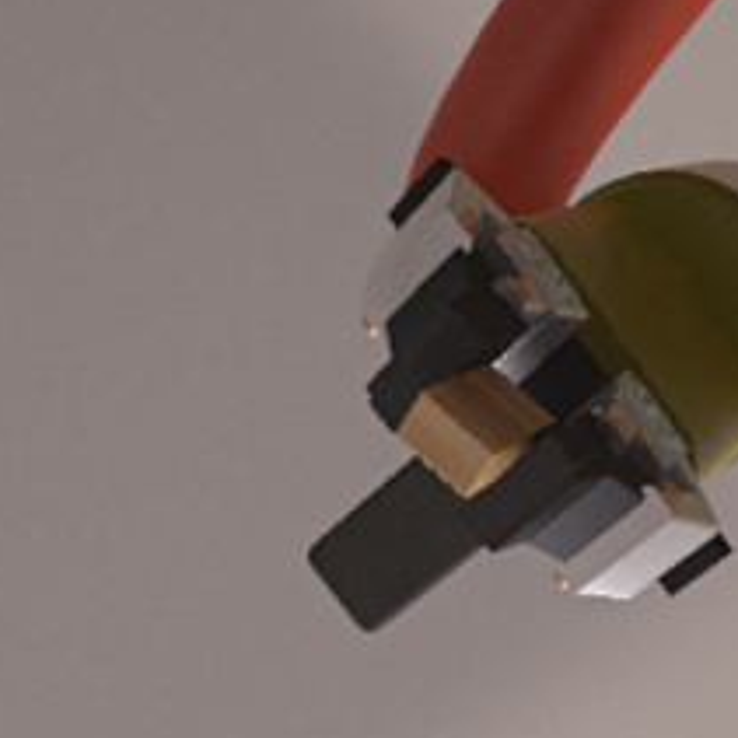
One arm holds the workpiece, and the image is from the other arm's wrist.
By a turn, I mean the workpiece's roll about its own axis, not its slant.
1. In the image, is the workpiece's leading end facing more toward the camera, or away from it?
toward

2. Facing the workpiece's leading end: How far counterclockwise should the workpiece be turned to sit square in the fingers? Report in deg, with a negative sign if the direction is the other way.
-12
